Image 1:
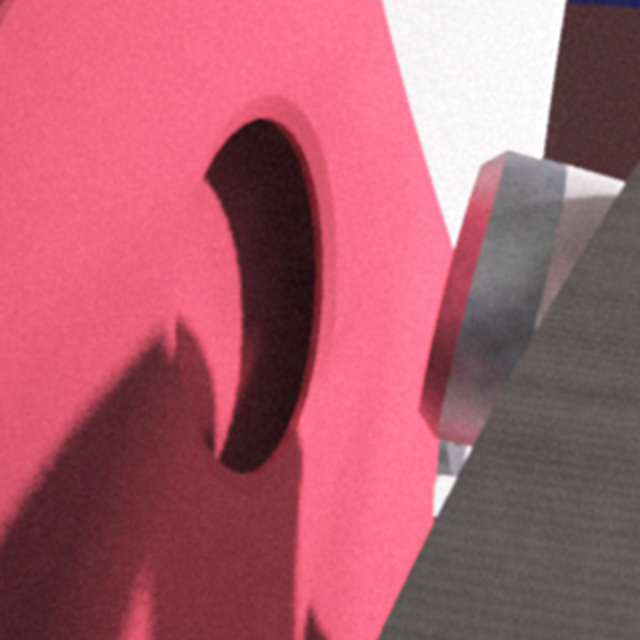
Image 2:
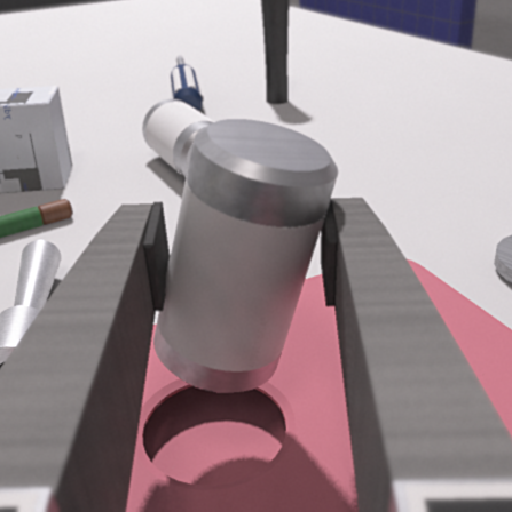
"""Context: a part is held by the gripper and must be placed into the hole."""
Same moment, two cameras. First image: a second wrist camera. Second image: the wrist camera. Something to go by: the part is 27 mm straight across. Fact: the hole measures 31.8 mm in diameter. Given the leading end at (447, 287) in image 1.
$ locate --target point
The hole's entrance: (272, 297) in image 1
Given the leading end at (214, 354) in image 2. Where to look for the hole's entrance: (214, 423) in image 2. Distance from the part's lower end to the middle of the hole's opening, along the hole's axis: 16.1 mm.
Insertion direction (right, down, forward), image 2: [0.04, 0.89, 0.46]
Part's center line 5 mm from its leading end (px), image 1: (499, 300)
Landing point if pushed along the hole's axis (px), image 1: (287, 278)
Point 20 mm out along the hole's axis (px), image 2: (207, 351)
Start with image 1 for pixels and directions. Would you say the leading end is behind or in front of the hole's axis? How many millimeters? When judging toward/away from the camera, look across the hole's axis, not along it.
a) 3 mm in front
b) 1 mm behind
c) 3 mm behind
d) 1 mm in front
c
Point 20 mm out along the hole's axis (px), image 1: (482, 310)
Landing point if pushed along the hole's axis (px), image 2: (219, 411)
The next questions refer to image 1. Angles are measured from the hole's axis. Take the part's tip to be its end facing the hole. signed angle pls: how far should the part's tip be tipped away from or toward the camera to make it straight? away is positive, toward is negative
+11°
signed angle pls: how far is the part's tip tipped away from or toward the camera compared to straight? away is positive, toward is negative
-11°
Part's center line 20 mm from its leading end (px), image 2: (234, 277)
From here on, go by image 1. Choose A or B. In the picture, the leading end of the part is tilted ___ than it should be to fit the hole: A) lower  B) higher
B
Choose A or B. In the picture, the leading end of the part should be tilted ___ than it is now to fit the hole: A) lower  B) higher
A
